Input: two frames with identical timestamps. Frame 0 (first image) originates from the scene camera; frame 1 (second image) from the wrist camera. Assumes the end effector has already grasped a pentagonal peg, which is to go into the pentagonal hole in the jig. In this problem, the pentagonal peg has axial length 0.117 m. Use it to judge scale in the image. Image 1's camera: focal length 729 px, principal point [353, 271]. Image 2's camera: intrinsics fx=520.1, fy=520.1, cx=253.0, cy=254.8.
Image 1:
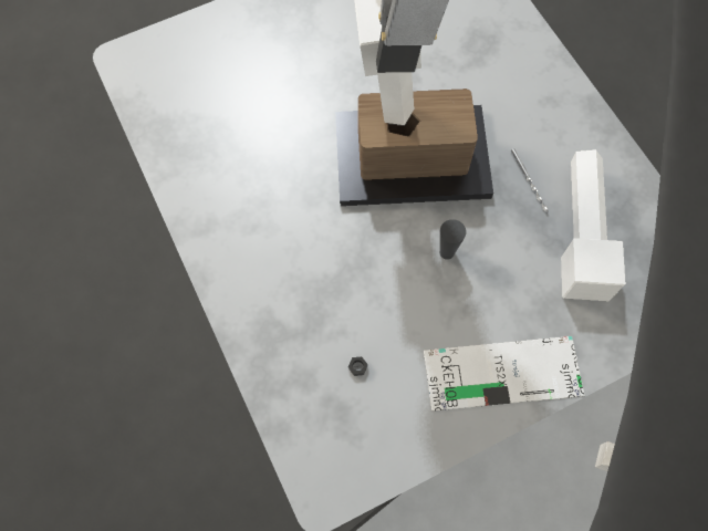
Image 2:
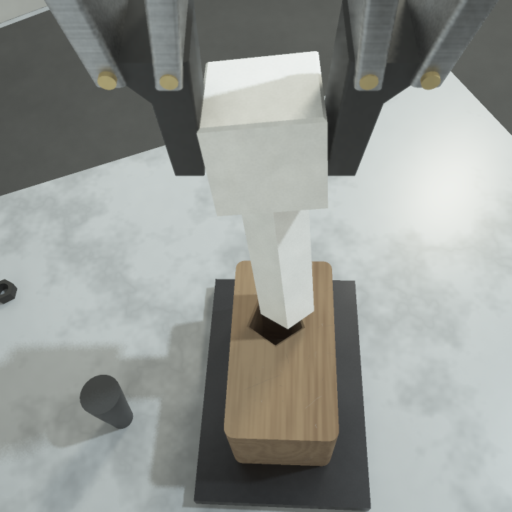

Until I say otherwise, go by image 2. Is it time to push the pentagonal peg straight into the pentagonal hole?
Not yet. Tilt the pentagonal peg's upper end 4 deg to the right and 6 deg nearer to the camera, pivoting on its bottom. Twist it 2 deg clockwise, as seen from its upper end. Move the pentagonal peg 5.5 mm to the left and 3.6 mm nearer to the camera. Then slide it straight in.
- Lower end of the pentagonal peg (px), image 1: [397, 111]
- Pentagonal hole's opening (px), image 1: [402, 122]
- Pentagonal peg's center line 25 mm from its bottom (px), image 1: [395, 94]
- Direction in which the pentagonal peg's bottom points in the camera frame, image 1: [0.11, 0.30, 0.95]
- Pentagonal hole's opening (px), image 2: [275, 318]
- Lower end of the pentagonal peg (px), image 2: [287, 305]
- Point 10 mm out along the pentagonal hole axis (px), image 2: [275, 309]
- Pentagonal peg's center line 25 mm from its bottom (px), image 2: [283, 273]
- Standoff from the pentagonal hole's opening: 6.0 mm
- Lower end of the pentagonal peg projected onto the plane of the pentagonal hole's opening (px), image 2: [287, 311]
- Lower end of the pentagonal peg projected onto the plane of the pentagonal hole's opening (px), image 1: [396, 116]

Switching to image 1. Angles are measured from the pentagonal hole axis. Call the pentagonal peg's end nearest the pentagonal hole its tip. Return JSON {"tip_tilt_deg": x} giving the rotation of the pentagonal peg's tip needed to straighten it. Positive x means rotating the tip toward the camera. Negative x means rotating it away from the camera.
{"tip_tilt_deg": 5}
